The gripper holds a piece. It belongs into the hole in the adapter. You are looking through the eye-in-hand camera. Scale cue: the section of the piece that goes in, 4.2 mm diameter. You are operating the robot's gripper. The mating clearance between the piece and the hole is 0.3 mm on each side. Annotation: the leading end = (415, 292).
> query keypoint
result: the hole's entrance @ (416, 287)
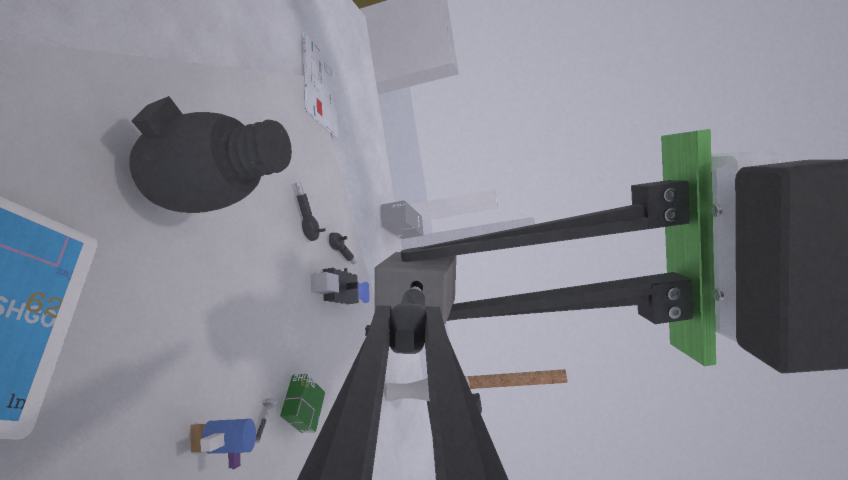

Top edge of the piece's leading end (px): (415, 286)
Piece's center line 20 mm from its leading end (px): (411, 311)
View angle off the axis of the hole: 19°
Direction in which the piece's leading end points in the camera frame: [0.04, -0.15, 0.99]
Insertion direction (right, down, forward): [0.18, -0.15, 0.97]
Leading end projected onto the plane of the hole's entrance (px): (424, 280)
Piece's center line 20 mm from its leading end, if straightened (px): (401, 310)

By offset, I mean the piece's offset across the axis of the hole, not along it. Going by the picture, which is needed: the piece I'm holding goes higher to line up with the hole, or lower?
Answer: lower

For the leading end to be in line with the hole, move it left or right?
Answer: Left

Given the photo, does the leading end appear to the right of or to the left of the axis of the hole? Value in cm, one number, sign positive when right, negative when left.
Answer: 0.29
